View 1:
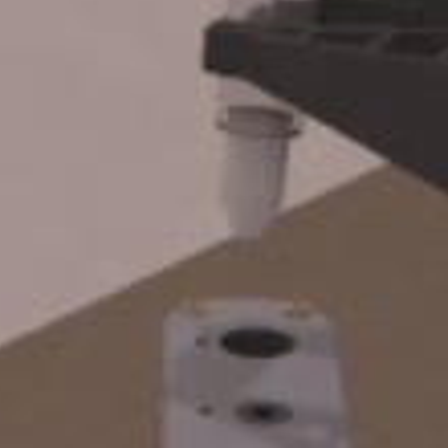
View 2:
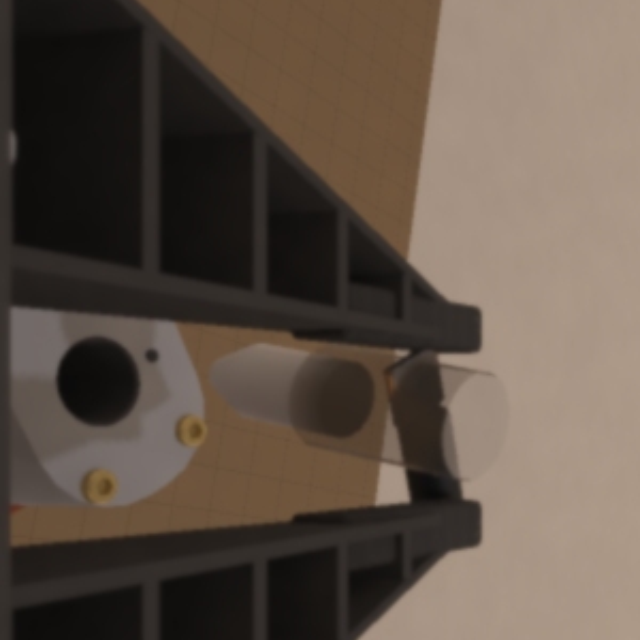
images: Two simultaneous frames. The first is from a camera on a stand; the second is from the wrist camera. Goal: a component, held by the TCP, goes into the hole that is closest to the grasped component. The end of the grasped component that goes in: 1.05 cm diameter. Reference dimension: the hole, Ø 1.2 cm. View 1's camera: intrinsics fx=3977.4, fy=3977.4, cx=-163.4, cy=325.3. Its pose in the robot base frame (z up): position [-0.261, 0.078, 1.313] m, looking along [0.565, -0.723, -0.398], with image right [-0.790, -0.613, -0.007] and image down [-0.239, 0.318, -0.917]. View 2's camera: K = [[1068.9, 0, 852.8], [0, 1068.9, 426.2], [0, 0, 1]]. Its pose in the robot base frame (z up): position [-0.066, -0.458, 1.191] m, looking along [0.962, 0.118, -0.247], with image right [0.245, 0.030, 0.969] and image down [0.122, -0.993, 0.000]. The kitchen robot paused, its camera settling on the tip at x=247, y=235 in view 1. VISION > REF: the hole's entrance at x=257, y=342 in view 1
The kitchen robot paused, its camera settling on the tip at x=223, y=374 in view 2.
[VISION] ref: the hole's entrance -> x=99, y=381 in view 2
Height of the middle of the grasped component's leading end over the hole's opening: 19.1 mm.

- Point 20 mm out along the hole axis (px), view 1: x=262, y=230
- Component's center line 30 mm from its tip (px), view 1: x=266, y=54
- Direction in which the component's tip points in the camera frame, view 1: [-0.08, 0.97, 0.25]
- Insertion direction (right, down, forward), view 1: [0.01, 0.92, 0.40]
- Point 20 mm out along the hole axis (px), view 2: x=215, y=380
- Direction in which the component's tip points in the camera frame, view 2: [-0.96, -0.18, 0.23]
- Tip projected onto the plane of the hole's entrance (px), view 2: x=113, y=375
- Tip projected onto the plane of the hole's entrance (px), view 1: x=243, y=342

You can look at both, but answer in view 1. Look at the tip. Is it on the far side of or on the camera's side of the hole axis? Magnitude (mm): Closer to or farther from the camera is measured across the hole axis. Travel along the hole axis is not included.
0.0 mm

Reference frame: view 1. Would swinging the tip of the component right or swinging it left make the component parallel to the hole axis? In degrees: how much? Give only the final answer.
Right, 4°

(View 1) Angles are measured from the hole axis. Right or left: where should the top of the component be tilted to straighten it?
left

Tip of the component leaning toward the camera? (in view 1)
Yes

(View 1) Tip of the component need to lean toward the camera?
No

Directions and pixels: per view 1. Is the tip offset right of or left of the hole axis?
Left

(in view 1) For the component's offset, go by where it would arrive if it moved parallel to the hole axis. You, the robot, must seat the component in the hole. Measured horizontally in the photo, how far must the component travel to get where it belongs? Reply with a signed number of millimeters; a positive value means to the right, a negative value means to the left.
+2.3 mm
